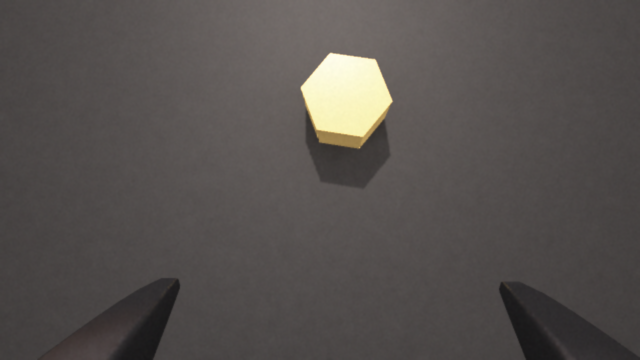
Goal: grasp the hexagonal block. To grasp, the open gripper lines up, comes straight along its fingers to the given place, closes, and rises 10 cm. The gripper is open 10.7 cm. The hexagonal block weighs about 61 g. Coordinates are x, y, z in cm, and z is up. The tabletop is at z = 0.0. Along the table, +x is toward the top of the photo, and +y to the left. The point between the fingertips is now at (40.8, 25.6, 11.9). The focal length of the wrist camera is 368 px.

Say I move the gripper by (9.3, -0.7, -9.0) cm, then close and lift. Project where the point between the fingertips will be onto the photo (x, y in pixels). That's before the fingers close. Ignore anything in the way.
(347, 101)

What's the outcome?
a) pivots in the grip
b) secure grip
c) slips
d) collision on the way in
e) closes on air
b

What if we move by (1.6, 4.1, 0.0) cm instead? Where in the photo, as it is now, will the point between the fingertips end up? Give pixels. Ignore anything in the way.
(216, 235)

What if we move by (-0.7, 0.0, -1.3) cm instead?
(336, 296)
